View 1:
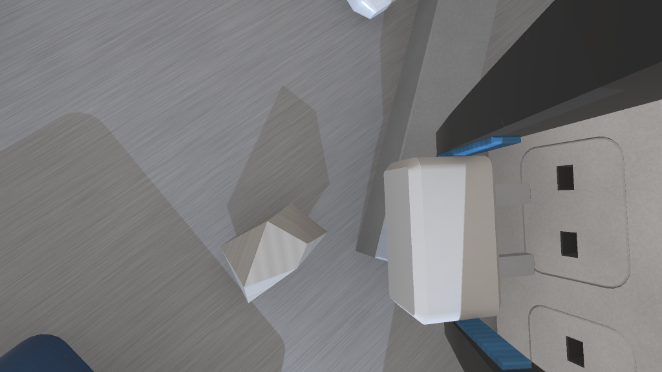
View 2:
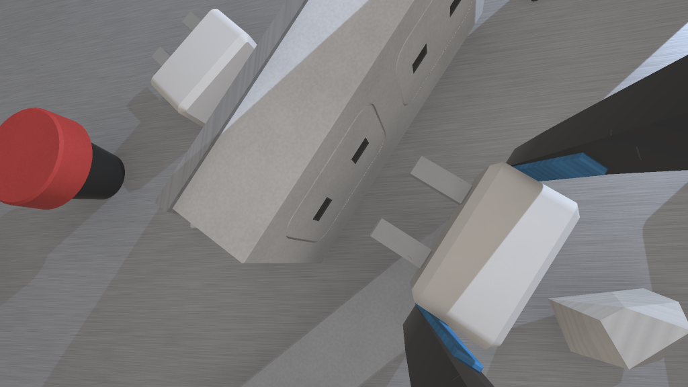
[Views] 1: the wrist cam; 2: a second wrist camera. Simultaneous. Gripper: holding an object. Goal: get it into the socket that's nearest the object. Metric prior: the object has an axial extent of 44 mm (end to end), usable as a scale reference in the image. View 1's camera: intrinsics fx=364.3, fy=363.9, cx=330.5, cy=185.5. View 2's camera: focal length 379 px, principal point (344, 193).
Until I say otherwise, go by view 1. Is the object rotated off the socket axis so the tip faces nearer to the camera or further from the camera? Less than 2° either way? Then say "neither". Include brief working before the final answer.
If it were straight, the object would be seen about 44° from end-on
It's seen about 51° from end-on
Its rear end leans 51 - 44 = 7° further from the camera, so its tip points nearer to the camera
Answer: nearer

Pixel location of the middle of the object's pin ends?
(528, 228)

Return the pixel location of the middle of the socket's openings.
(567, 210)

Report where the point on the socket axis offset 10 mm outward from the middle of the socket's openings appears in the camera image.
(543, 212)

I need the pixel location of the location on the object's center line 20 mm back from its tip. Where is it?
(471, 232)

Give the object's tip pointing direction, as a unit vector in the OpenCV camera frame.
[0.98, -0.04, 0.20]

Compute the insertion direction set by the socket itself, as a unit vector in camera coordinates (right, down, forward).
[0.95, -0.03, 0.31]

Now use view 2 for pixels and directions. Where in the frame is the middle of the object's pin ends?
(394, 195)

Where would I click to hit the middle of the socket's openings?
(341, 180)

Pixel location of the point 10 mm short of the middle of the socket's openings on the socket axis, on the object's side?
(367, 196)

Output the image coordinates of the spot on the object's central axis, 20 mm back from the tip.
(453, 231)

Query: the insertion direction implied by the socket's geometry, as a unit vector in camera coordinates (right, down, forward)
[-0.80, -0.51, 0.30]

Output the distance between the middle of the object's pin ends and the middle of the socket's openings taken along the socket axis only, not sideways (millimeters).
17.1

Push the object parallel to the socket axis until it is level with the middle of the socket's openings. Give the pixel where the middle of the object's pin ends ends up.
(348, 167)

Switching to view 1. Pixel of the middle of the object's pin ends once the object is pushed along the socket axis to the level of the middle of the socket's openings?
(569, 224)
